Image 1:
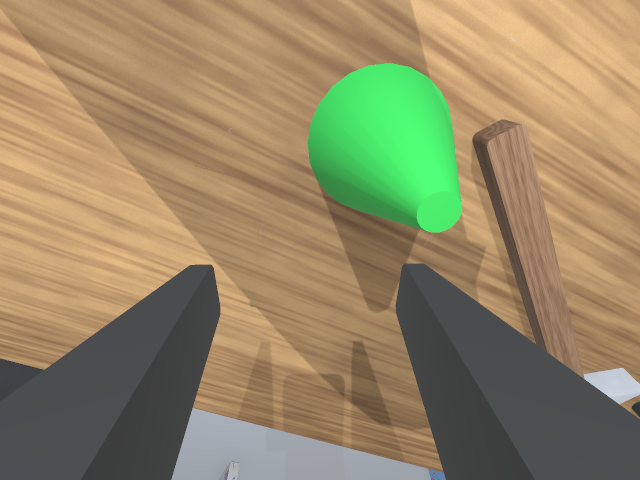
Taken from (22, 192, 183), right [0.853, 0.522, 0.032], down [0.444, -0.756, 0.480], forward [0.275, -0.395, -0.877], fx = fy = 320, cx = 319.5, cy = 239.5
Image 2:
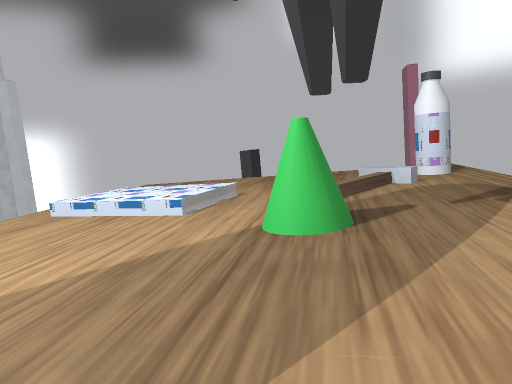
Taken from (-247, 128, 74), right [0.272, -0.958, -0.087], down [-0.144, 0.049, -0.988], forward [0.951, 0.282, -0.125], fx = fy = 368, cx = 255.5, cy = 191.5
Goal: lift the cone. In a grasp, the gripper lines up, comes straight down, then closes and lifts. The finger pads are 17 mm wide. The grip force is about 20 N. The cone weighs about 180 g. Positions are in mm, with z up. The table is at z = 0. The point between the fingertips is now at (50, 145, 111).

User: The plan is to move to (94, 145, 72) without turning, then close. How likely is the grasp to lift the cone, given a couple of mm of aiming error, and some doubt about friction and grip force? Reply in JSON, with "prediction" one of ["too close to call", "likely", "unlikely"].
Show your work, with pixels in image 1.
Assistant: Open fingertips: (339, 273) and (458, 272)
Their height above the table: 72 mm
Way in: clear.
Between the pads: nothing. They close 14 mm to the side of it.
Answer: {"prediction": "unlikely"}
